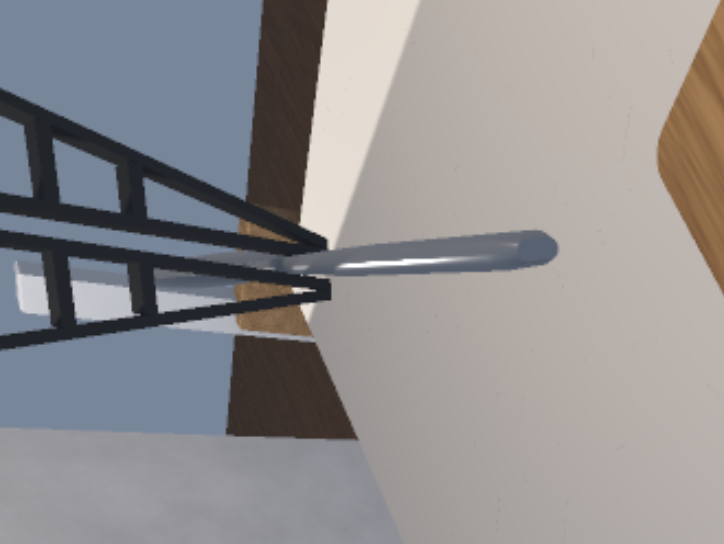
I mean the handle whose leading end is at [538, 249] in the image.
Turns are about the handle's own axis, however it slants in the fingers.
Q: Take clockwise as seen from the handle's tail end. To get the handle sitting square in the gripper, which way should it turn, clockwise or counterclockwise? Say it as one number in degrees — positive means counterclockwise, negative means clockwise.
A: 17
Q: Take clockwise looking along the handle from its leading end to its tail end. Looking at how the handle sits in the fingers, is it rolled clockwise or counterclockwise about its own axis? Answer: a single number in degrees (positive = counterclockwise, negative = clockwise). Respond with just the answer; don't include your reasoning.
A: 17
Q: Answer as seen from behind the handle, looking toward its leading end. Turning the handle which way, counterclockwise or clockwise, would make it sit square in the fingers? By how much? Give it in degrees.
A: 17° counterclockwise
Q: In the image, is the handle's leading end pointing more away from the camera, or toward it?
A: toward
